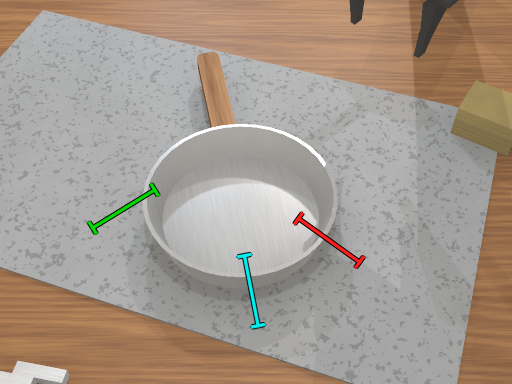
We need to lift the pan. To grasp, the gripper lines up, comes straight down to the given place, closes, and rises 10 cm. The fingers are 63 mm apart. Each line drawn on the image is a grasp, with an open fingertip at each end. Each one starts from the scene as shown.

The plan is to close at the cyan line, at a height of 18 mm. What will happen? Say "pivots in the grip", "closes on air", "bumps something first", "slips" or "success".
pivots in the grip

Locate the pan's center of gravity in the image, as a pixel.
(239, 203)

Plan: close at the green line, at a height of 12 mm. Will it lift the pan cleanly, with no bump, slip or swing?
No.
